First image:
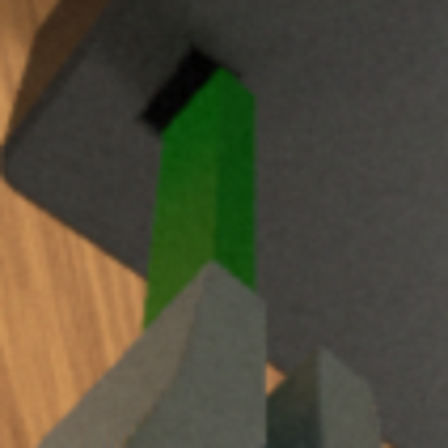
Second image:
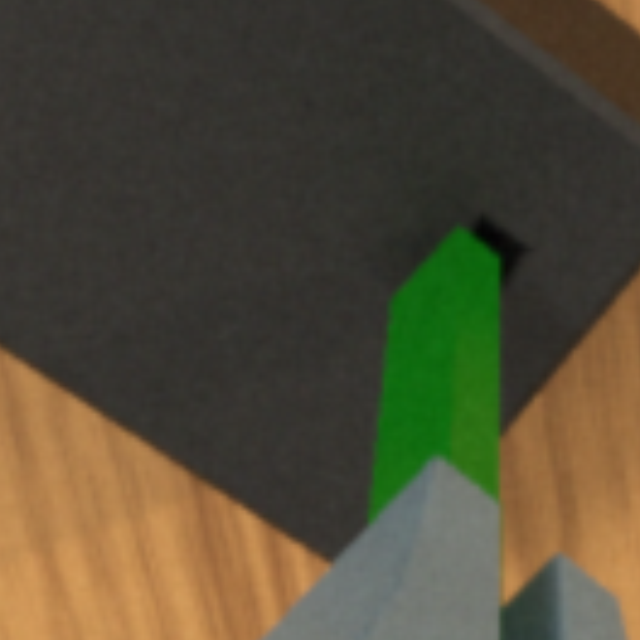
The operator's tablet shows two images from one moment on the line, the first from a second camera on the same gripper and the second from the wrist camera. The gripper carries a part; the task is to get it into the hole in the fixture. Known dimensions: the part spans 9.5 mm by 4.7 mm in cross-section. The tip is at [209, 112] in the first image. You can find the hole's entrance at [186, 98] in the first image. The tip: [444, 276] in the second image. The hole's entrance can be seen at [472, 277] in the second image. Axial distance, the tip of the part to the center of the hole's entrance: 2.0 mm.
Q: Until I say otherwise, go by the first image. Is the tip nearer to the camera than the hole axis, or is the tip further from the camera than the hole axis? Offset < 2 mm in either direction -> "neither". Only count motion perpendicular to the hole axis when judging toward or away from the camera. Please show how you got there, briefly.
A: The first image: tip at [209, 112], hole at [186, 98]
The second image: tip at [444, 276], hole at [472, 277]
Let g be the gap along the axis, d the offset away from the first image's camera, and s the offset to the right in the first image
s ≈ 2.6 mm
In the first image it looks 1.2 mm out along the axis: 0.35 g + 0.94 d - 0.02 s = 1.2
In the second image it looks 0.0 mm out along the axis: 0.35 g - 0.94 d - 0.06 s = 0.0
Solving: g = 2.0 mm, d = 0.6 mm
Final answer: neither
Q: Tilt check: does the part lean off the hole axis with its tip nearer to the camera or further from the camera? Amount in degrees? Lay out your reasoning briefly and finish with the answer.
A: Tip at [209, 112]
30 mm back along its center line: [202, 229]
If it were straight, that would be at [202, 229]
The difference has a component of 0.0 px further from the camera
At about 10.02 px/mm, that's 0.0 / 10.02 = 0.0 mm
Its tail end leans asin(0.0 / 30) = 0° that way
Final answer: 0°
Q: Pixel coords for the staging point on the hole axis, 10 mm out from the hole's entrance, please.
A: [183, 133]
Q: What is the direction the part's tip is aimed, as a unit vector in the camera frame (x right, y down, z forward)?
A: [-0.02, -0.49, 0.87]
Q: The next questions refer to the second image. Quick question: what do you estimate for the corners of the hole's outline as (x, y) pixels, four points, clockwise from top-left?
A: [482, 220], [527, 252], [462, 333], [418, 301]
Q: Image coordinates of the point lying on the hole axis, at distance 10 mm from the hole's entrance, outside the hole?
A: [471, 317]
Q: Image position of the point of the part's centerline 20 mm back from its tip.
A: [440, 360]
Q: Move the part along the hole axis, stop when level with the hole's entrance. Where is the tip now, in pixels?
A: [445, 269]
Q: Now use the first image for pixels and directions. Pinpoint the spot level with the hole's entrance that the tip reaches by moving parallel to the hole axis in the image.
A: [210, 106]
